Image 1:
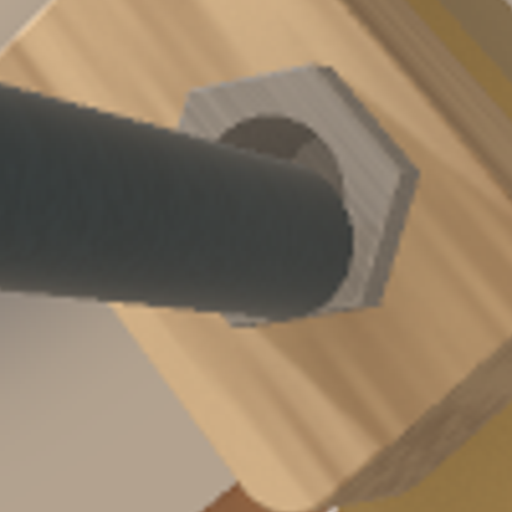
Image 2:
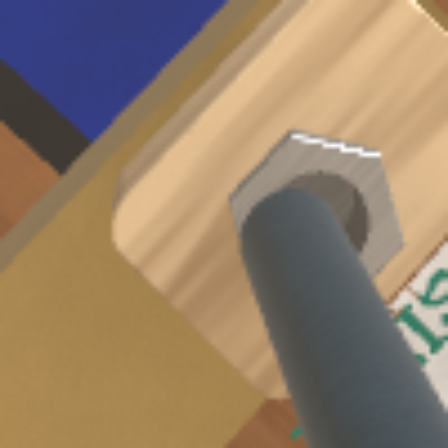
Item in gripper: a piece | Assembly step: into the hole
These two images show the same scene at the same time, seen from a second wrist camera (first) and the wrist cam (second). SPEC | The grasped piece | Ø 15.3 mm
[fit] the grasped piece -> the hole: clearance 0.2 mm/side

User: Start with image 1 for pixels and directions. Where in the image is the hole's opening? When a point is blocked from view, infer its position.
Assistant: [270, 194]
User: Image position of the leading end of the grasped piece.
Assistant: [278, 239]
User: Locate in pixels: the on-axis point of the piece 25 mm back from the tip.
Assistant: [187, 222]
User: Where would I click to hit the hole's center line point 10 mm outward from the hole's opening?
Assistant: [232, 190]
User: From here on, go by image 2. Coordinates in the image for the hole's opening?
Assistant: [317, 224]
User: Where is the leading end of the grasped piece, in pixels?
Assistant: [290, 241]
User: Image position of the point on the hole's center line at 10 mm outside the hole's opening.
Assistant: [323, 238]
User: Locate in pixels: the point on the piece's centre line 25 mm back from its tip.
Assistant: [310, 285]
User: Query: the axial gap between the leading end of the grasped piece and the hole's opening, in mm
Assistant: 1.8
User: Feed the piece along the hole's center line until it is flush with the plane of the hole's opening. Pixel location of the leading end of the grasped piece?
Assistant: [289, 238]
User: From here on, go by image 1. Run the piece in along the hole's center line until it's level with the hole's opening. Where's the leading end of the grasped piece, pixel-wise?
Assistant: [285, 239]
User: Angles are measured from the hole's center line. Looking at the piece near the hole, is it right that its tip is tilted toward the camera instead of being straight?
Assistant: No
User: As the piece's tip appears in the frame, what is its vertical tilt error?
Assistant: Tip tilted down
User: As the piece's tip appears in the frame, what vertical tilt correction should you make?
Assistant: Tip tilted up
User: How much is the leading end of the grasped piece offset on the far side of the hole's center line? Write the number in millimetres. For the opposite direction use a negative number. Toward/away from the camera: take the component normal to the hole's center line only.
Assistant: -1.7
